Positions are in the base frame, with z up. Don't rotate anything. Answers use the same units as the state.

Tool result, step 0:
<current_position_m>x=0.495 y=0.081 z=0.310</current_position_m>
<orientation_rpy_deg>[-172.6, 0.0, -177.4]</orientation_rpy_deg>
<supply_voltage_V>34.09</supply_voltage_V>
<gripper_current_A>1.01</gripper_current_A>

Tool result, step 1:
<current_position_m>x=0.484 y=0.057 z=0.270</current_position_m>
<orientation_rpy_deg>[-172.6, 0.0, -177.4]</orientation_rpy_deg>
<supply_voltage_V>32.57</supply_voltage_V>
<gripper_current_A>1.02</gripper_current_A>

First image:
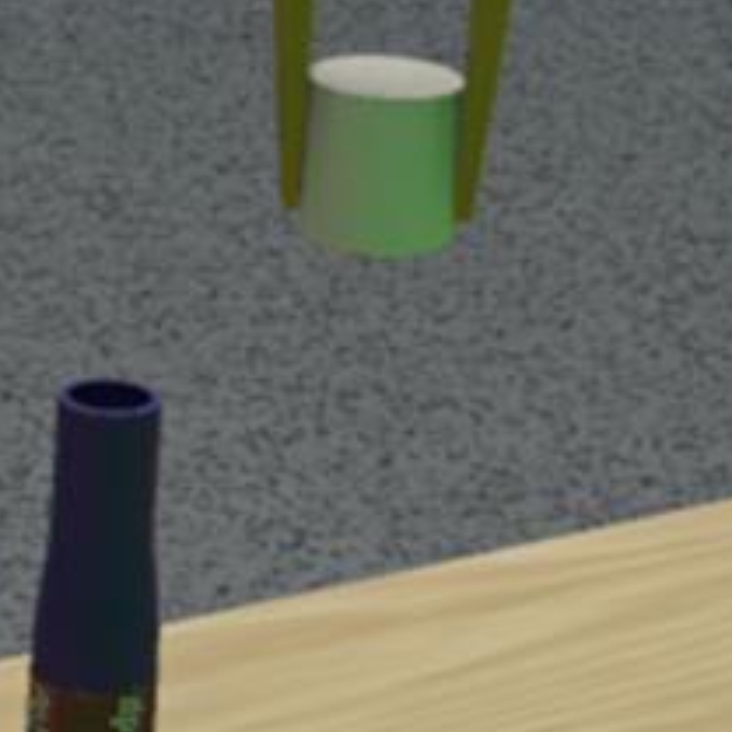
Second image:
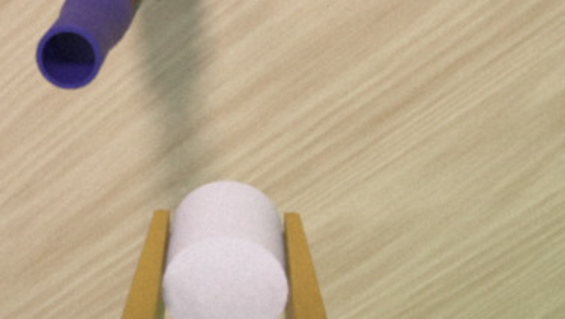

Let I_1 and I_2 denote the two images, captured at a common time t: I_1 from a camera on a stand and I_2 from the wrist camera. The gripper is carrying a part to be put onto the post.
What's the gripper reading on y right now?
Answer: 0.057 m
